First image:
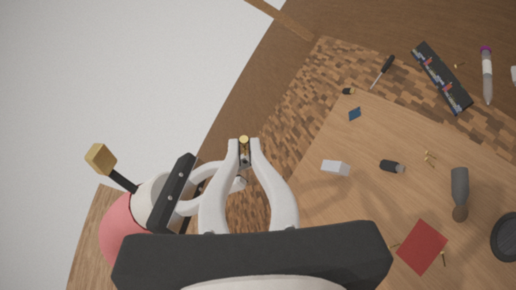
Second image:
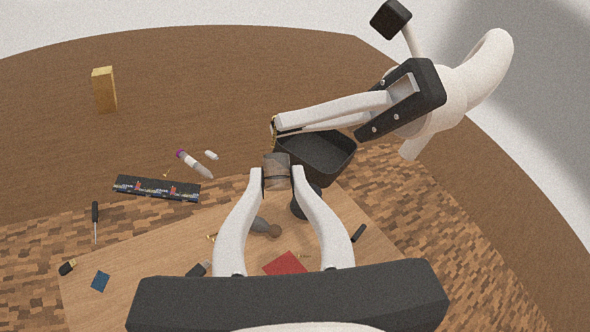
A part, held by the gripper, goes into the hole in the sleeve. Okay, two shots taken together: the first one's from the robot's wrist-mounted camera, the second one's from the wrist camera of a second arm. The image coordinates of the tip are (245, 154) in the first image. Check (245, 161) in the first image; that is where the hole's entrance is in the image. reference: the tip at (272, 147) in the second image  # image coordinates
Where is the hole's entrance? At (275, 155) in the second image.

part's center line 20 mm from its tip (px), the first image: (244, 141)
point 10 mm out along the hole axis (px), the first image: (245, 153)
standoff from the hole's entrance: 6.2 mm

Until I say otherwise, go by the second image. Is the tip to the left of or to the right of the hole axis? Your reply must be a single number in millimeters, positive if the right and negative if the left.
-2.0

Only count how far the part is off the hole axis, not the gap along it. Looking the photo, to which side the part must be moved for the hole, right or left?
Right
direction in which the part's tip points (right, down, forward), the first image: [0.00, 0.54, 0.84]
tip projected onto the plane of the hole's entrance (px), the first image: (245, 159)
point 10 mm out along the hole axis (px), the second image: (275, 142)
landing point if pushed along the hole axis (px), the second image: (272, 155)

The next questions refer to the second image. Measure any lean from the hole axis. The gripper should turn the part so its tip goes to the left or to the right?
So the tip goes to the right.

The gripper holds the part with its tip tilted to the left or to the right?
The tip is tilted to the left.
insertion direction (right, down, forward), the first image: [-0.01, 0.70, 0.71]
